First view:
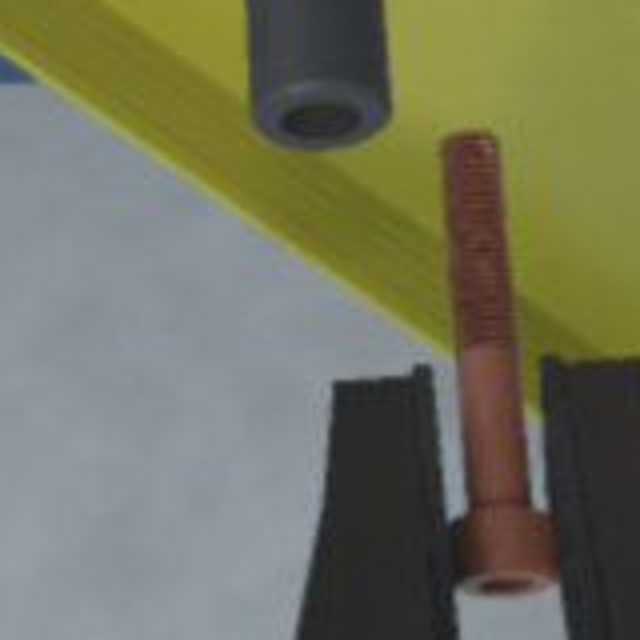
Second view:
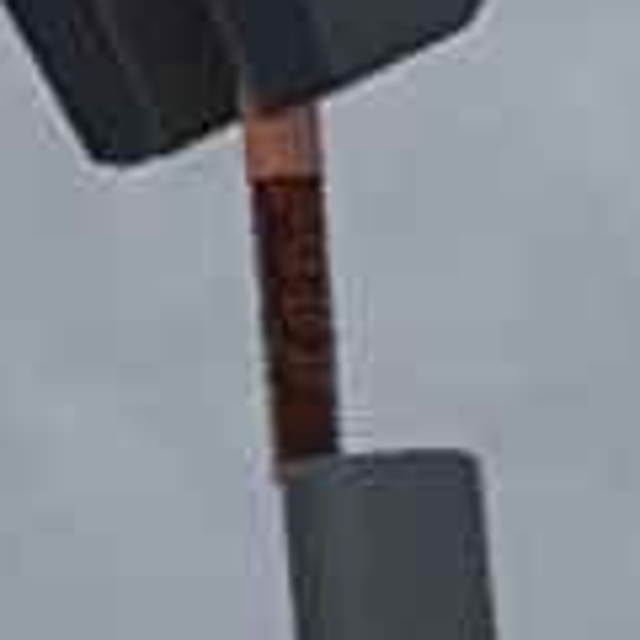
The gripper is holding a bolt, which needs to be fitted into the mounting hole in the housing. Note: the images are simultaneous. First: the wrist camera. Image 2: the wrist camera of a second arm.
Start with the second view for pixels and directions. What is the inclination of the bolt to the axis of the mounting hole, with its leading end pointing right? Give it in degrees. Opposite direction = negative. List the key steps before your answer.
Leading end at [310, 483]
10 mm back along its center line: [293, 276]
If it were straight, that would be at [291, 276]
The difference has a component of 1.8 px right
At about 20.88 px/mm, that's 1.8 / 20.88 = 0.1 mm
Its rear end leans asin(0.1 / 10) = 1° that way, so its leading end points left
=> -1
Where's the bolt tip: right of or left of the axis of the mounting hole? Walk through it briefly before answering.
Leading end at [310, 483], mounting hole at [379, 460]
Gap along the axis ≈ 0.2 mm
Pushed straight in, it lands at [310, 486]
Its miss has a component of 71.1 px left
Scale that way ≈ 21.83 px/mm
Offset = 71.1 / 21.83 = 3.3 mm
=> left
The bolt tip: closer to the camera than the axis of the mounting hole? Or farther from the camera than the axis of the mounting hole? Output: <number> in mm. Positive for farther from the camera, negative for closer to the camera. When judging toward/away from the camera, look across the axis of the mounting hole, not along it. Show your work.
The second view: leading end at [310, 483], mounting hole at [379, 460]
The first view: leading end at [468, 142], mounting hole at [321, 121]
Let g be the gap along the axis, d the offset away from the second view's camera, and s the offset to the right in the second view
s ≈ -3.3 mm
In the second view it looks -0.8 mm out along the axis: 0.99 g - 0.1 d = -0.8
In the first view it looks 9.2 mm across the axis (right is positive): 0.75 d - 0.66 s = 9.2
Solving: g = 0.1 mm, d = 9.4 mm
=> 9.4
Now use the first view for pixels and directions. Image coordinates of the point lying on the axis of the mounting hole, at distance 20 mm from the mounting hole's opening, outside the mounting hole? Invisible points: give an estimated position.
[340, 428]
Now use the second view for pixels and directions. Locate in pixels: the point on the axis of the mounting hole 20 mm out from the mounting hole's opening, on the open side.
[339, 19]
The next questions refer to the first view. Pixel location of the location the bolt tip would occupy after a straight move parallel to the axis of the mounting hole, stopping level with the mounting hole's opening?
[468, 140]
